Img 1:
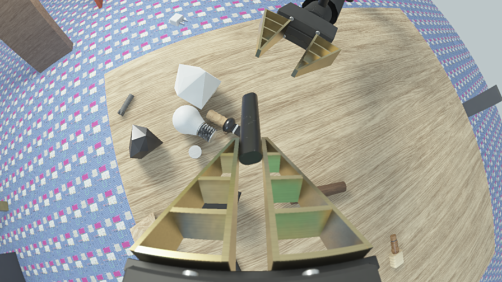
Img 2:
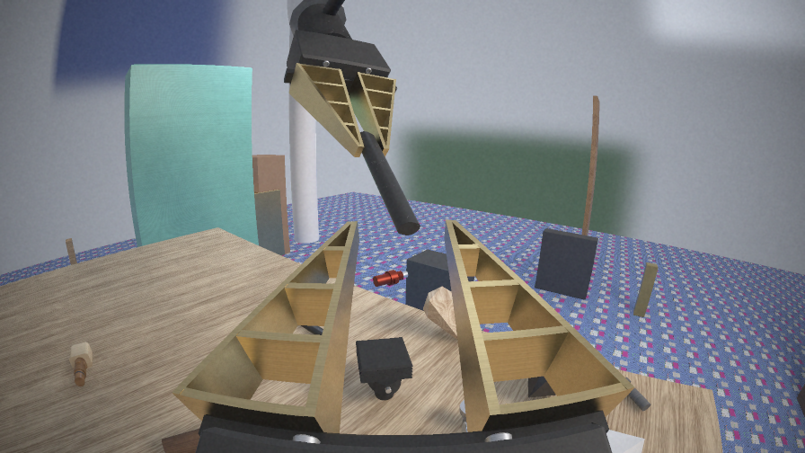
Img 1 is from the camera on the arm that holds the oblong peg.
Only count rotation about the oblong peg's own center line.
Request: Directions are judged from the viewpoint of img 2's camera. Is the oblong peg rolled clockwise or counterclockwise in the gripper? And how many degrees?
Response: 20° clockwise

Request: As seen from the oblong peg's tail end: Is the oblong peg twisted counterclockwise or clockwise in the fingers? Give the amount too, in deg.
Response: 20° counterclockwise

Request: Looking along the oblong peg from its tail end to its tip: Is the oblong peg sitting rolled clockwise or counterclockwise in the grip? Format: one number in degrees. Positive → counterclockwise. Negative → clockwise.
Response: 20

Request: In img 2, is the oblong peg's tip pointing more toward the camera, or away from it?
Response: Toward

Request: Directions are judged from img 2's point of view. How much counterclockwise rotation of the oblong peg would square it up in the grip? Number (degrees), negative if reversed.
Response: 20
